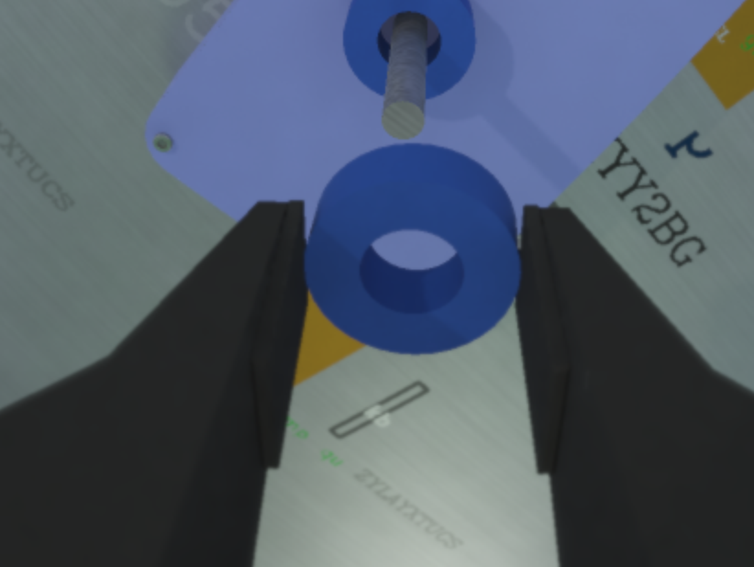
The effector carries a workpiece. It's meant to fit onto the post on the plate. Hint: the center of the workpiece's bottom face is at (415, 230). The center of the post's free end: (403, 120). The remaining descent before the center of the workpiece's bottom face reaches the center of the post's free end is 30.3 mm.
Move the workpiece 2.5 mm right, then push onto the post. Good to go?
No. That move goes the wrong way. Shift the workpiece 2.5 mm left. Then guide it straight on.
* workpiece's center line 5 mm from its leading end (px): (413, 253)
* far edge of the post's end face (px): (402, 139)
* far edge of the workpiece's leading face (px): (410, 309)
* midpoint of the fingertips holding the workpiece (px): (412, 255)
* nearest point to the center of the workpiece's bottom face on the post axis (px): (394, 233)
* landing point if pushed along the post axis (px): (420, 118)
